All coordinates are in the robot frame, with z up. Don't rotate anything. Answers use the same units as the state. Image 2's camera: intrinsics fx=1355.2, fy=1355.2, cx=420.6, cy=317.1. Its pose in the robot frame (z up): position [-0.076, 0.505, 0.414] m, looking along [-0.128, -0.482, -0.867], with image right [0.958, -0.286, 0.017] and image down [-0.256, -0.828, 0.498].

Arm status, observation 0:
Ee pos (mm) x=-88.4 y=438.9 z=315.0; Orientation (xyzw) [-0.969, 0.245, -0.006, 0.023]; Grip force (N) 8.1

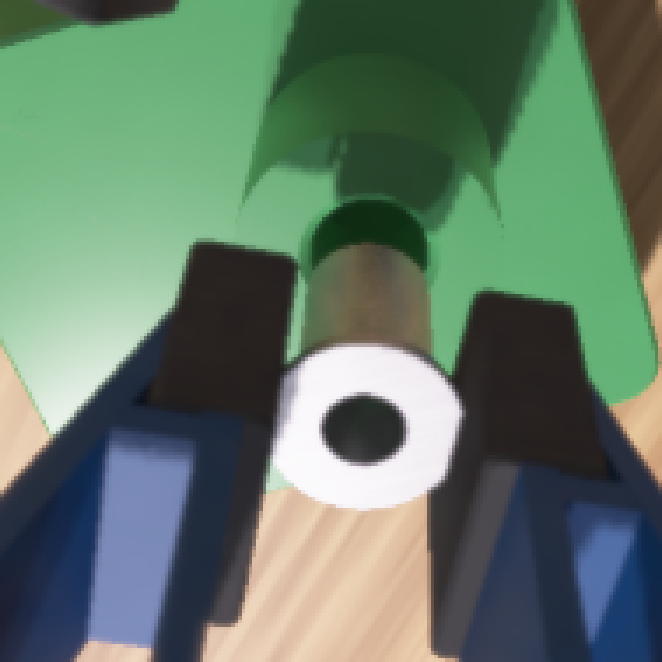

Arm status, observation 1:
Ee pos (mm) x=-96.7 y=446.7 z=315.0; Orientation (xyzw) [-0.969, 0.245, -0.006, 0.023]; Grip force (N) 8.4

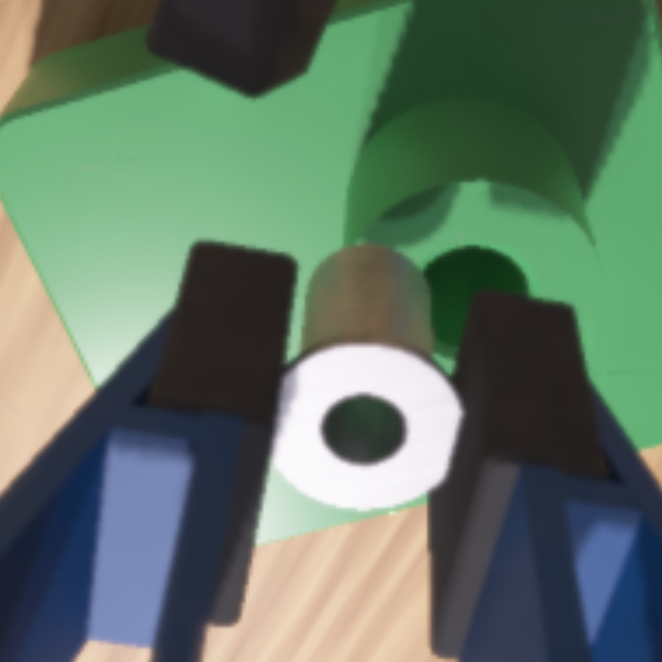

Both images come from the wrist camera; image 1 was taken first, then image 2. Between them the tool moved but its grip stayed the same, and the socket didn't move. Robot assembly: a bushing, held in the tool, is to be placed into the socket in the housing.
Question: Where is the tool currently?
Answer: x=-96.7 y=446.7 z=315.0
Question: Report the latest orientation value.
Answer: [-0.969, 0.245, -0.006, 0.023]
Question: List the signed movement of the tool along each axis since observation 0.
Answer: x=-8.3 y=7.8 z=0.0
